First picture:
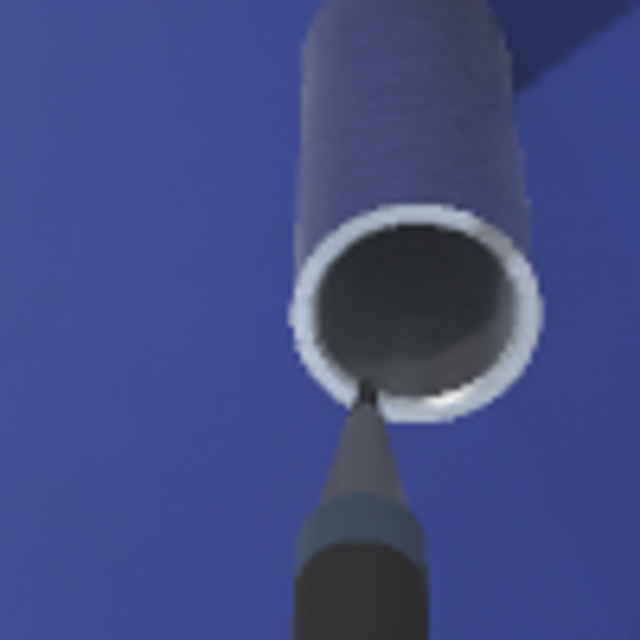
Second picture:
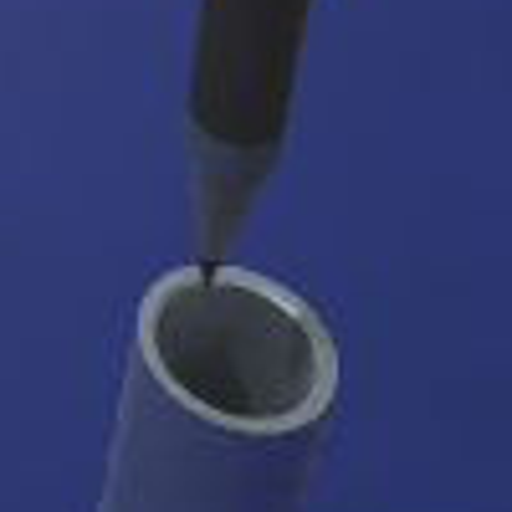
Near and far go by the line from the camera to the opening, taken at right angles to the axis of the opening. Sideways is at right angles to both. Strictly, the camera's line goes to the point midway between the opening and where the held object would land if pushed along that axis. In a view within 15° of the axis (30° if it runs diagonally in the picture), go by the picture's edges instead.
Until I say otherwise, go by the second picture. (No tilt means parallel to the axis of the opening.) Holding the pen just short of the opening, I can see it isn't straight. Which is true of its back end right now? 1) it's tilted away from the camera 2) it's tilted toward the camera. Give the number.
2

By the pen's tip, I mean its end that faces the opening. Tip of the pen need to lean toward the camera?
Yes

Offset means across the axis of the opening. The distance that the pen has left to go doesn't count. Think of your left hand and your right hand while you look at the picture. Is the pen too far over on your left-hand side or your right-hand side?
It's too far over on the left-hand side.

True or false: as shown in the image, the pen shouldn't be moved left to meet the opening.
True

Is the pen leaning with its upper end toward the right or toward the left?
Its upper end is leaning toward the left.

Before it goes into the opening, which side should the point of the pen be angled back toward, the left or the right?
It should be angled back toward the left.

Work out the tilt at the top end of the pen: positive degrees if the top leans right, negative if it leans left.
-1.6°
